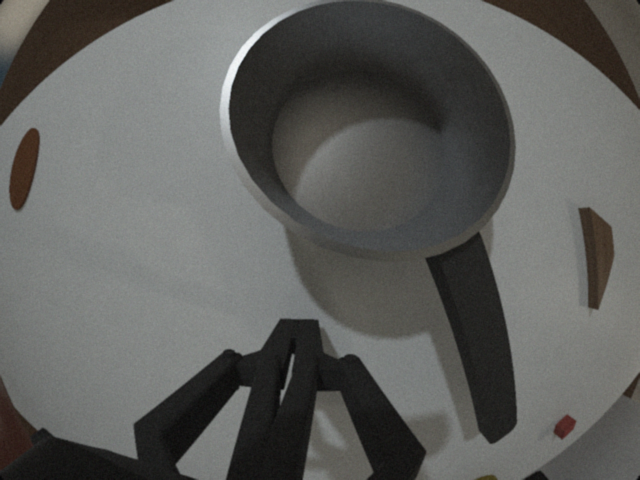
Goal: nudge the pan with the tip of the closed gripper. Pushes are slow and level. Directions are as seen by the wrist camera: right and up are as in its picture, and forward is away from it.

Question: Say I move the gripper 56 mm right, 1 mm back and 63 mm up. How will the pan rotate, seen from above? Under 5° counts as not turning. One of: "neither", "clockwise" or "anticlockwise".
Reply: anticlockwise
